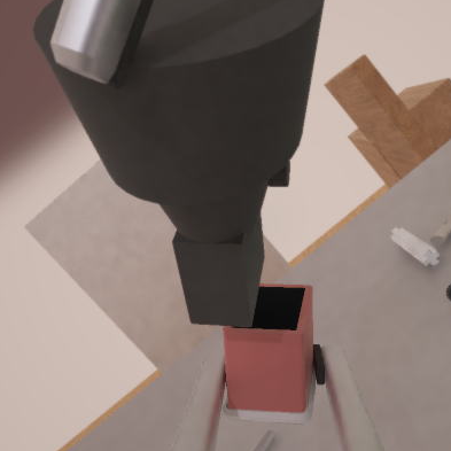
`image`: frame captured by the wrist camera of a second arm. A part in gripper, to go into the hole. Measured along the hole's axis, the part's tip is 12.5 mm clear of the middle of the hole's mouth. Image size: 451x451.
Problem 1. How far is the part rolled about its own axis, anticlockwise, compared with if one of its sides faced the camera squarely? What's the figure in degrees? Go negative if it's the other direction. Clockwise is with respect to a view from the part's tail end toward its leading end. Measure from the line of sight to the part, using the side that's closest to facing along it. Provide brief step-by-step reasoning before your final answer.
Across its leading end, its midline runs from (203, 289) to (257, 292)
Square to the camera, that would run from (202, 295) to (257, 286)
So it's rolled about 17° clockwise
Answer: -17
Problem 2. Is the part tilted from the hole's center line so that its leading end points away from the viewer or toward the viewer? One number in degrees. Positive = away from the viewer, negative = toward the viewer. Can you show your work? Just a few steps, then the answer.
If it were straight, the part would be seen about 65° from end-on
It's seen about 44° from end-on
Its tail end leans 65 - 44 = 21° toward the viewer, so its leading end points away from the viewer
Answer: 21
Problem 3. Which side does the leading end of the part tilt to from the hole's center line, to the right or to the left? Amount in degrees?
right, 3°
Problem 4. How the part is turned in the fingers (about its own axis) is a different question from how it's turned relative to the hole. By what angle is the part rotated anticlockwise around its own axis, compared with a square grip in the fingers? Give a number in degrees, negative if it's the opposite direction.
1
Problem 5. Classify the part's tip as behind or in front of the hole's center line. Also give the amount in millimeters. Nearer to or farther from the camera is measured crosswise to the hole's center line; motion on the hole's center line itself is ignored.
in front, 16.2 mm
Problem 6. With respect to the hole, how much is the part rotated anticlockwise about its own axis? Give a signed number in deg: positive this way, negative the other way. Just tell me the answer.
1
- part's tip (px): (230, 290)
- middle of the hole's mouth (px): (271, 306)
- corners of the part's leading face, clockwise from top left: (212, 259), (263, 261), (250, 327), (193, 324)
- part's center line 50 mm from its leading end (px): (198, 80)
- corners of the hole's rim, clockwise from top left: (249, 286), (305, 287), (296, 330), (231, 327)
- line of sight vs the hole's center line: 63°
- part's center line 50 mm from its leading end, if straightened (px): (215, 56)
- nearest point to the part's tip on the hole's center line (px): (269, 261)
